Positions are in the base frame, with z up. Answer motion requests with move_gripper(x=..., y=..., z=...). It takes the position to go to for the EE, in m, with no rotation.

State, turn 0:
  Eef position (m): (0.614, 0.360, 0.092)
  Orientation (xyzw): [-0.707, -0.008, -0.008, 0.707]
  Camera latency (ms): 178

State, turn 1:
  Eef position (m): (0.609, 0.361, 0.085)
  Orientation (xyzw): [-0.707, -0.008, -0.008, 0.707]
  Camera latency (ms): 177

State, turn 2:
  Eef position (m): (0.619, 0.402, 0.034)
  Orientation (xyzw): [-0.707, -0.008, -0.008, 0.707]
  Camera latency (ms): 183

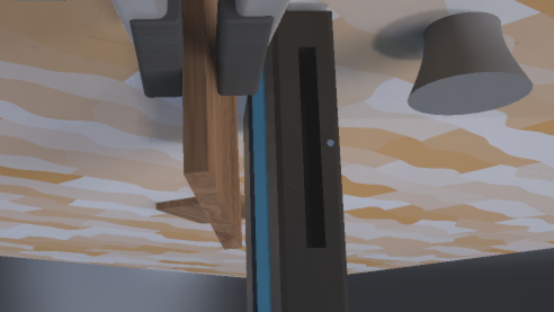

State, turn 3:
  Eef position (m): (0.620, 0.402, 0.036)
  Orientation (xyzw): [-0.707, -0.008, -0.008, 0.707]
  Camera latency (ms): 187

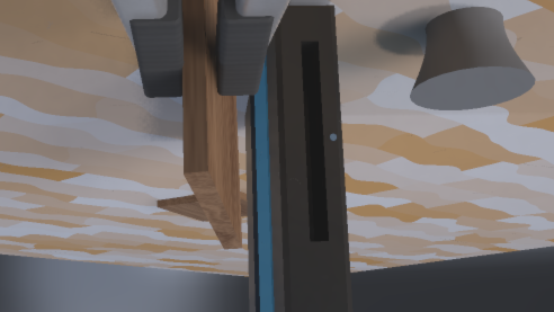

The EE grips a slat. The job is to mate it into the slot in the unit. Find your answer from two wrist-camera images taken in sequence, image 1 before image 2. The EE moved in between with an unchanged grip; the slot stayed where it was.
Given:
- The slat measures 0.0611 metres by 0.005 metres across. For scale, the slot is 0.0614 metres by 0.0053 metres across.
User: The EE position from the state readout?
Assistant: (0.620, 0.402, 0.036)

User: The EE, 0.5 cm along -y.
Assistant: move_gripper(x=0.620, y=0.397, z=0.036)
